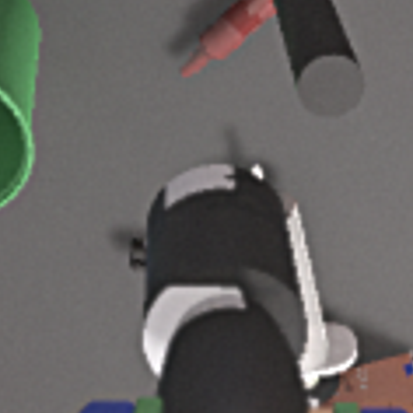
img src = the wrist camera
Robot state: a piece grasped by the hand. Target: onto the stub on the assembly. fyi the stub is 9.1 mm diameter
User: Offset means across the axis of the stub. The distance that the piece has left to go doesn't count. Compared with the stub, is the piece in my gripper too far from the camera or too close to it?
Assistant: It's too far from the camera.
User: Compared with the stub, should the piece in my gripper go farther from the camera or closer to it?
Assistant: It should go closer to the camera.
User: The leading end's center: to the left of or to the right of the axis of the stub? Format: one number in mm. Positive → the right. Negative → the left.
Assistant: -17.1
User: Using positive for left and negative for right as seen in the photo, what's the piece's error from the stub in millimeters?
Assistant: +17.1 mm
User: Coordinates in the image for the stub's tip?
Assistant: (331, 86)
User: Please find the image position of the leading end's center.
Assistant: (217, 225)
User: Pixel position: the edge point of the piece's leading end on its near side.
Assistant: (202, 165)
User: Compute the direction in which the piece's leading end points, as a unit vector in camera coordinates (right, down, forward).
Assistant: [-0.07, -0.44, 0.89]
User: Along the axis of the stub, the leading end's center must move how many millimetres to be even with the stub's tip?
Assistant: 26.8 mm
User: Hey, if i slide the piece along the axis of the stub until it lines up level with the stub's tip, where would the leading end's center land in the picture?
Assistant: (208, 124)
